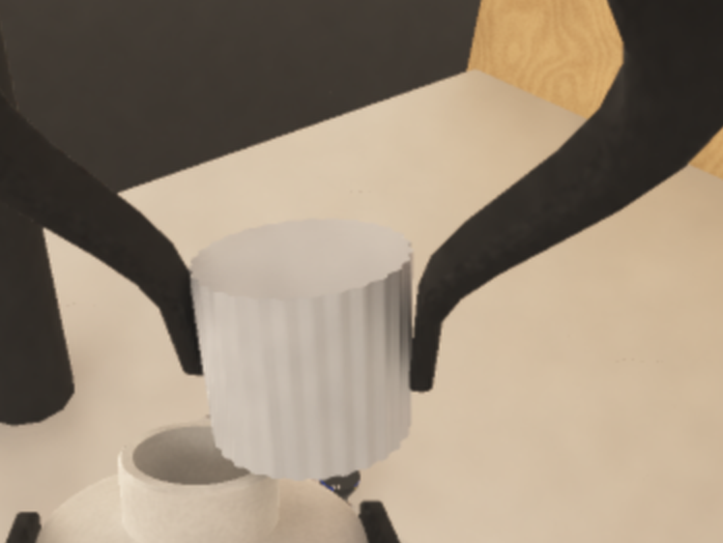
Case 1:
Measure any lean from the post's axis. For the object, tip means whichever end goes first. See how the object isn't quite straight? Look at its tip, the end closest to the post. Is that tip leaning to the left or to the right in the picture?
Right
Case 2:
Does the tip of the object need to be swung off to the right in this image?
No.
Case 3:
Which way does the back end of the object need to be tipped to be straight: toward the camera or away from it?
The back end needs to be tipped away from the camera.
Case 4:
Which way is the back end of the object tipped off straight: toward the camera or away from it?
The back end is tipped toward the camera.
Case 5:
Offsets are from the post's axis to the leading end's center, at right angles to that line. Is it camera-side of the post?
No.
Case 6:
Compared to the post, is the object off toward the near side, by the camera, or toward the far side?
Toward the far side, 3.3 mm.
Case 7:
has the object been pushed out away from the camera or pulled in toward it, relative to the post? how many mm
pushed out away from the camera, 3.3 mm
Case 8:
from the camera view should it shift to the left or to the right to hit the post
to the left
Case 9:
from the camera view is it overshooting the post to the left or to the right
to the right
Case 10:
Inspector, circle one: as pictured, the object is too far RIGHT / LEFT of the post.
Right
